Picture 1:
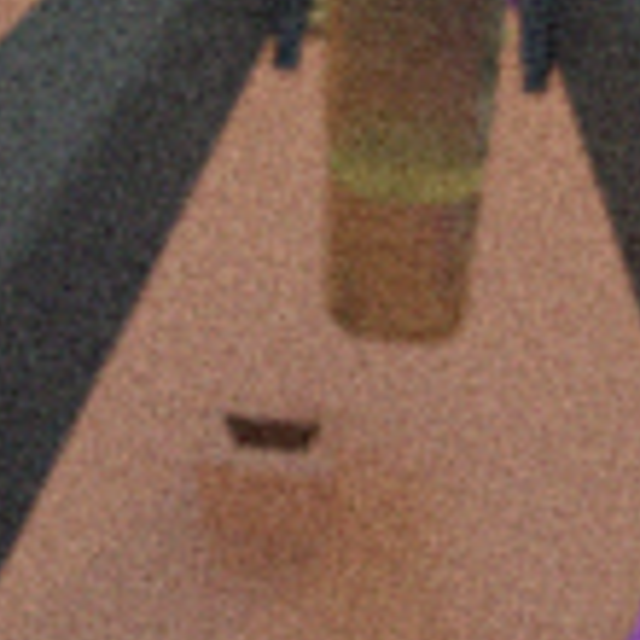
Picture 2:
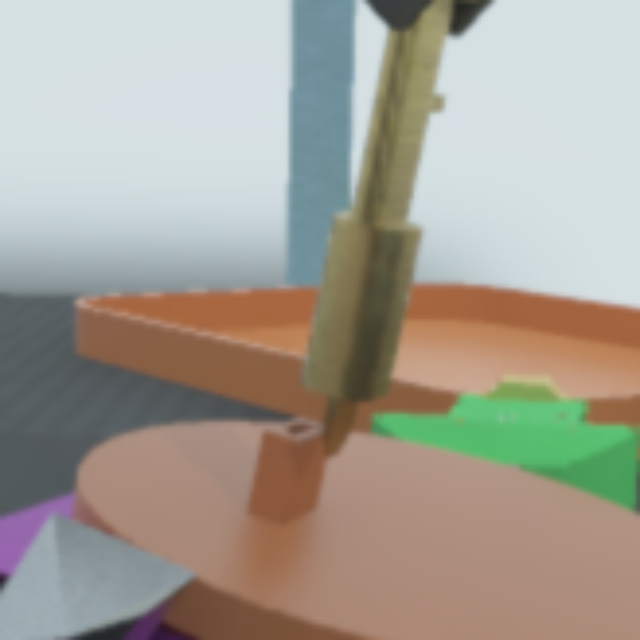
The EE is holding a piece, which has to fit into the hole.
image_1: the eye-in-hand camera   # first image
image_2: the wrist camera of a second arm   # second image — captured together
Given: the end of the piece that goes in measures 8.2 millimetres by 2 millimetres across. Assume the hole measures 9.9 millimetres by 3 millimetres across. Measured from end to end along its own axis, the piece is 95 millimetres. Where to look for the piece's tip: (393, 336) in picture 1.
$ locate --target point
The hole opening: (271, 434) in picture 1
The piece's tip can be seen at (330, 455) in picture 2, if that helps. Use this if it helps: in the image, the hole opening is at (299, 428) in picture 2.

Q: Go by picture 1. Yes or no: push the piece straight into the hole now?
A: No. Shift the piece 1.12 cm to the left and 0.95 cm toward the viewer. Then push it straight in.

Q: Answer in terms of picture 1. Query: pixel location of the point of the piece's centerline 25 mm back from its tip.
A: (402, 200)

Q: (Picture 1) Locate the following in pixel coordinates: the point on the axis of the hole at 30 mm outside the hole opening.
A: (268, 270)

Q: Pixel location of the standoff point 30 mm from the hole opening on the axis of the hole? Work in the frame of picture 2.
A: (338, 235)

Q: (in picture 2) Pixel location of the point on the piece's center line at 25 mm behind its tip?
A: (365, 288)

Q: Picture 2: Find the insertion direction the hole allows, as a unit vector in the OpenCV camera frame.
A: [-0.19, 0.93, 0.31]

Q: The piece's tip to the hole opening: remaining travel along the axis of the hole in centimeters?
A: 0.04 cm

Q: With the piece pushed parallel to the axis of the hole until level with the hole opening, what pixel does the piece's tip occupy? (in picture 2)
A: (330, 458)

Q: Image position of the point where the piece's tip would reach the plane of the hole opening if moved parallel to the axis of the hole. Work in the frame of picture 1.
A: (393, 338)

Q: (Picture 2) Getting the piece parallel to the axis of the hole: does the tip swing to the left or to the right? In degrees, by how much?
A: 0.3 deg left
